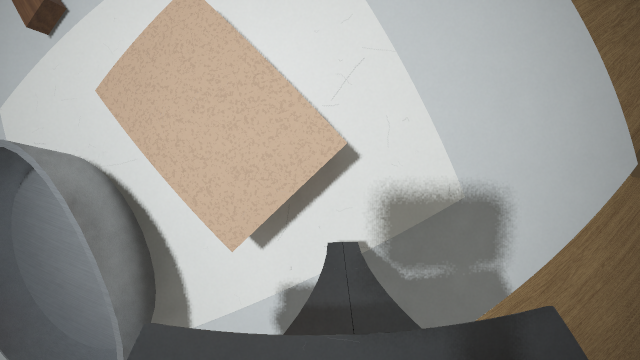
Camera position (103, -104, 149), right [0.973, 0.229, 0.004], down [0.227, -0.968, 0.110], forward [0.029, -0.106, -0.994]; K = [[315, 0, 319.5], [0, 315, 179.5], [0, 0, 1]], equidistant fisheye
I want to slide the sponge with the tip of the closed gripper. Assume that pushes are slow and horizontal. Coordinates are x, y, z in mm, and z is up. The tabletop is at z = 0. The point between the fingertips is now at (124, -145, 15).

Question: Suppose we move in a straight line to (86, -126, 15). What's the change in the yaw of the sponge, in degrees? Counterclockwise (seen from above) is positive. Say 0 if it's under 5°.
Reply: 0

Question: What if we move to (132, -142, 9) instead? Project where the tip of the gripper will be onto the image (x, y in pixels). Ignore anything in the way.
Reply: (361, 239)

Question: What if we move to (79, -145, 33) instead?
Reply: (232, 234)
